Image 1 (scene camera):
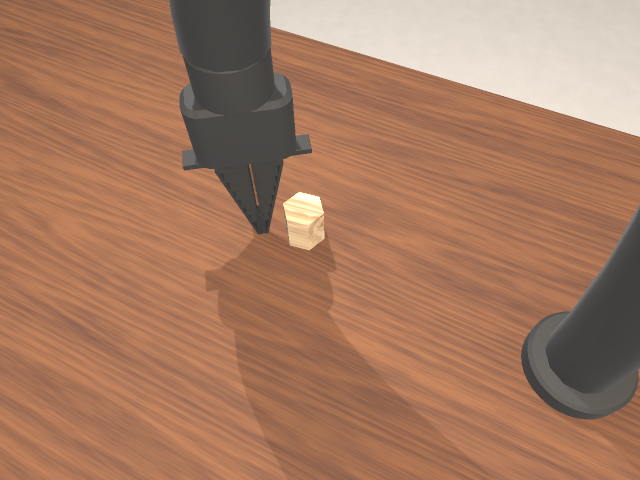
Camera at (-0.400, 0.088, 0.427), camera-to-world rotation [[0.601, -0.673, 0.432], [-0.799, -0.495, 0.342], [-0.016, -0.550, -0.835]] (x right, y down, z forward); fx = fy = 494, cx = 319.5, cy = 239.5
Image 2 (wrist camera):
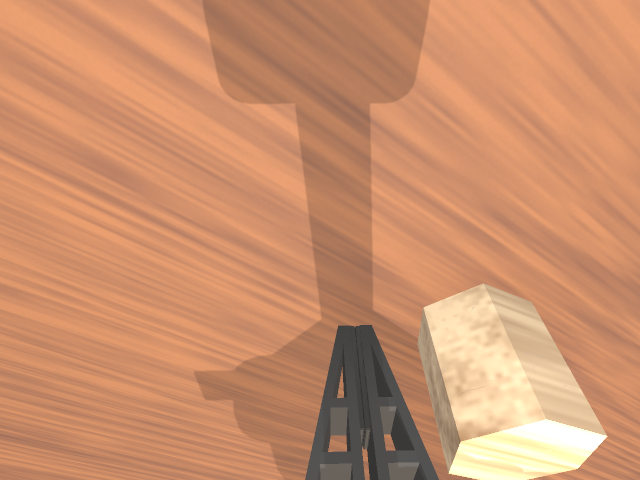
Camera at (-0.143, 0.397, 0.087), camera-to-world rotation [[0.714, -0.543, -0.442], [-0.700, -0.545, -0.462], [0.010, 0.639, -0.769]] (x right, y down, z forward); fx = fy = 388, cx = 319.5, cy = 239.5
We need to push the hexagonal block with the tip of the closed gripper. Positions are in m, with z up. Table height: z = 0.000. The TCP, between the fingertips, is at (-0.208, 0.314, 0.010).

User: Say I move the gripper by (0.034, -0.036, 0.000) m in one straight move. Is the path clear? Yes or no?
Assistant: No

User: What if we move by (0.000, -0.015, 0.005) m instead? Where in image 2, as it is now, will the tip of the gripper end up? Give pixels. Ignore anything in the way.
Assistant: (384, 368)
